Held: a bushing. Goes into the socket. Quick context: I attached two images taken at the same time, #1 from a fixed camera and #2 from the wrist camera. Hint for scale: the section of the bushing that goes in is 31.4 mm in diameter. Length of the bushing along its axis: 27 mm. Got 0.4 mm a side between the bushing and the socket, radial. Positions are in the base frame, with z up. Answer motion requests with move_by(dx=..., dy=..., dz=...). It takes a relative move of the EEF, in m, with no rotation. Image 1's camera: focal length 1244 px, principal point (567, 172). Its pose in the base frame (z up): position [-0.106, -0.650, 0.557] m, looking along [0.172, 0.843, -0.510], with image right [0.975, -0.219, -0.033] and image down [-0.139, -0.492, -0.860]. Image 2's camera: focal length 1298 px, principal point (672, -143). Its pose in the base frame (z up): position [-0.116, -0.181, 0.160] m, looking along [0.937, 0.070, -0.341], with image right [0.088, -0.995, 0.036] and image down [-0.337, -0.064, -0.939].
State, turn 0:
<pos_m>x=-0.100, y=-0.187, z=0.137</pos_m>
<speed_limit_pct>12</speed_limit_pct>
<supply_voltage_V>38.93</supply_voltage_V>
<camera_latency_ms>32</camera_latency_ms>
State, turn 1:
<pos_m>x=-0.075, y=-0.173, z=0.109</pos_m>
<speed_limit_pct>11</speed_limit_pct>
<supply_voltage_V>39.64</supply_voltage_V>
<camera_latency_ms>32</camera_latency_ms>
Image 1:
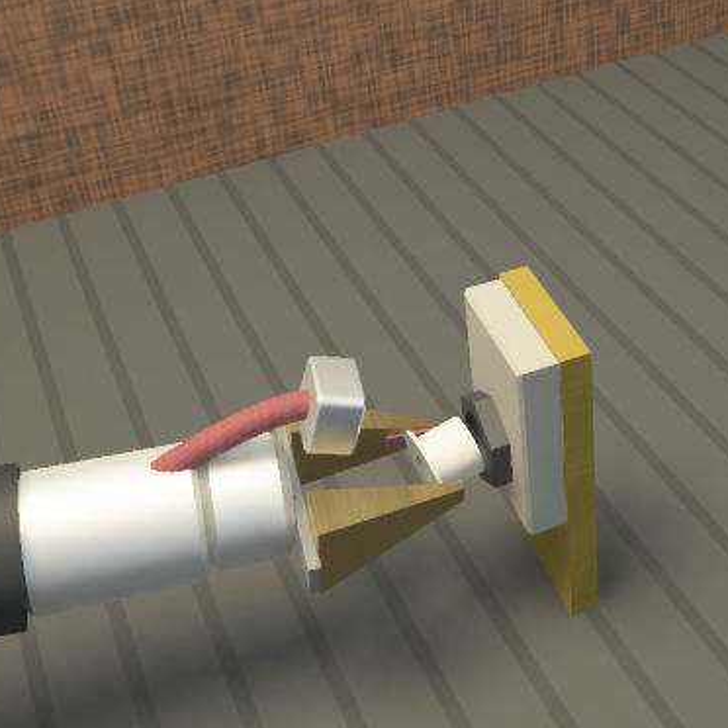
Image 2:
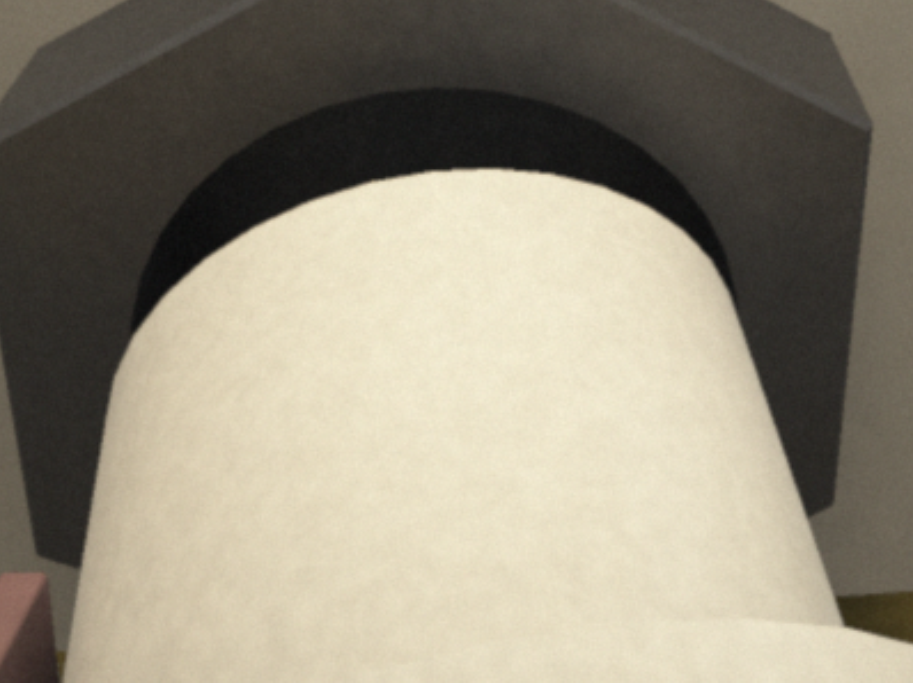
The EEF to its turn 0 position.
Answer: move_by(dx=-0.025, dy=-0.014, dz=0.028)
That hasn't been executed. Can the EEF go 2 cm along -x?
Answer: move_by(dx=-0.020, dy=0.000, dz=0.000)
